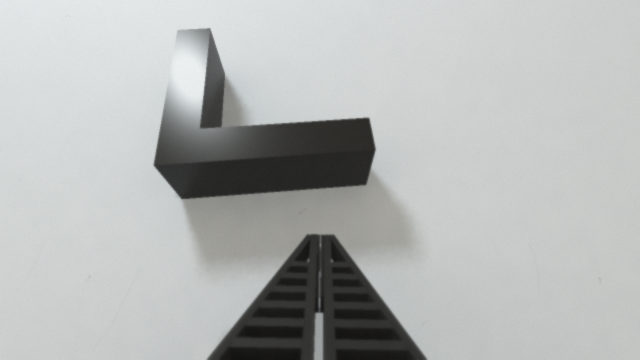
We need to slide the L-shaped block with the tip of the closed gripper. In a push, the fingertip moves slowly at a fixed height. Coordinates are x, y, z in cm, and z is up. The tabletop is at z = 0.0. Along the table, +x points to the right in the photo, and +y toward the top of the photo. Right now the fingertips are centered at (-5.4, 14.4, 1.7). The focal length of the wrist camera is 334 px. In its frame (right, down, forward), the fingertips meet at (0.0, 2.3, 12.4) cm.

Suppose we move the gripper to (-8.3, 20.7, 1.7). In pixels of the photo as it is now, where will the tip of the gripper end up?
(258, 110)

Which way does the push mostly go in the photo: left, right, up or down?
up

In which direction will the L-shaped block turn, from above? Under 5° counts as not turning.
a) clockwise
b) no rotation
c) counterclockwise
c

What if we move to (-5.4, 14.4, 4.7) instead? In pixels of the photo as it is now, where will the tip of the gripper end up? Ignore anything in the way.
(321, 208)

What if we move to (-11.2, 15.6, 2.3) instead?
(163, 205)
